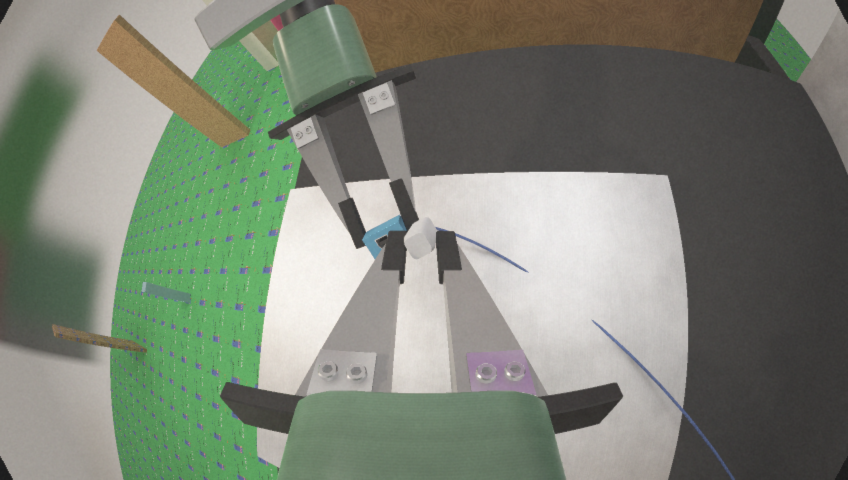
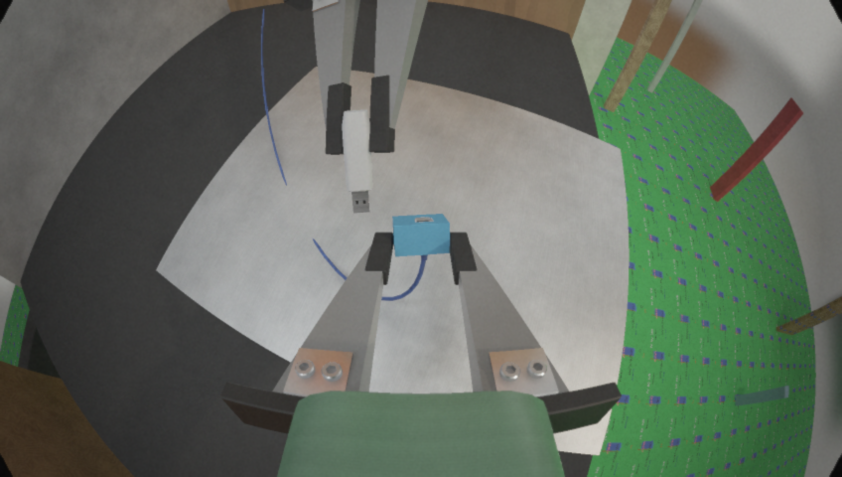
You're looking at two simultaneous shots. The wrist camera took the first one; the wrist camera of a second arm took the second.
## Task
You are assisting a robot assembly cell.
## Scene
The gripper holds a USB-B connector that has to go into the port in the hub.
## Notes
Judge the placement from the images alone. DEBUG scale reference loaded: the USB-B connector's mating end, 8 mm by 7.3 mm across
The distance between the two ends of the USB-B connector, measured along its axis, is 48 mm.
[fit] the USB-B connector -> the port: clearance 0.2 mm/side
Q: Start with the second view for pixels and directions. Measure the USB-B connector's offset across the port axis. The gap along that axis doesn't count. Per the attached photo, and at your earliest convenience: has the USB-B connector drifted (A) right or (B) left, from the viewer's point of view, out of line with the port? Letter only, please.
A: B

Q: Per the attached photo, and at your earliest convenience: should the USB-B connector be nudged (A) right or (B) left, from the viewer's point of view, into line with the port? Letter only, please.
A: A

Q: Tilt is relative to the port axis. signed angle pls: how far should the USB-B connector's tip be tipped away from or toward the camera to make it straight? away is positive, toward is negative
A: -9.8°

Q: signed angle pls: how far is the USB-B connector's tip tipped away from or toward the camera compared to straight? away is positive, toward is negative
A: +9.8°
